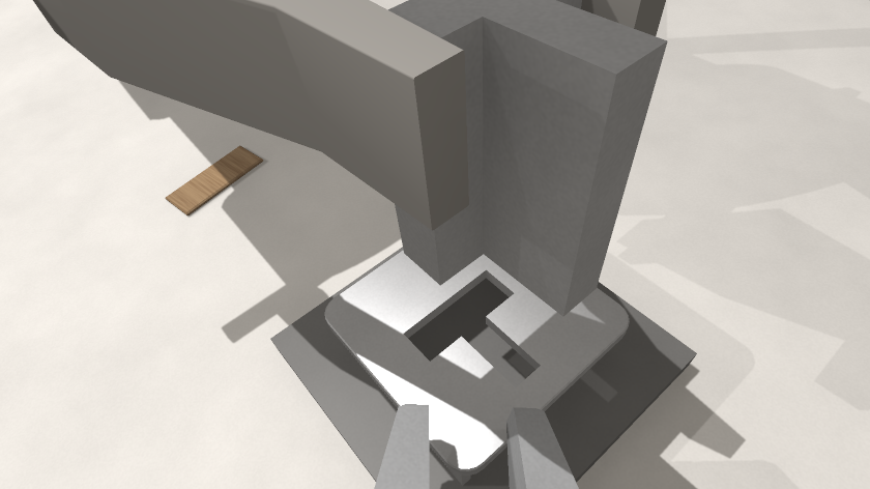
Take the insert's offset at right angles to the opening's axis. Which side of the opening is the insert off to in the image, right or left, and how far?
Right, 6 mm

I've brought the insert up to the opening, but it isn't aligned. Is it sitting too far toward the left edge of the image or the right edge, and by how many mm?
The right edge, 6 mm

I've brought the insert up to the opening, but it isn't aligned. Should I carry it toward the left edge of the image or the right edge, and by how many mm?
The left edge, 6 mm

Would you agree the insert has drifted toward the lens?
Yes

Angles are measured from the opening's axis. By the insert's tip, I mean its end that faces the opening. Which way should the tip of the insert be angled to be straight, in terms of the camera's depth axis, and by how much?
Away from the camera, 2°

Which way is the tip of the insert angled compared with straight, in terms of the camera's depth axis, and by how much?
Toward the camera, 2°
